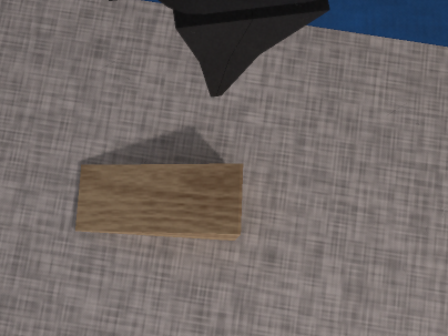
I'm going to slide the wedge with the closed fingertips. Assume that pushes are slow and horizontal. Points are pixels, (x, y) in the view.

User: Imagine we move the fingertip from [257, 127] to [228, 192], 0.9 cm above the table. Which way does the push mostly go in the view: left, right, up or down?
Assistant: down

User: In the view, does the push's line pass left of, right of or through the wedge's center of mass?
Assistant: Right of it

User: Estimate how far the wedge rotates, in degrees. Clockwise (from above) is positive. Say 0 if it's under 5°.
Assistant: 16
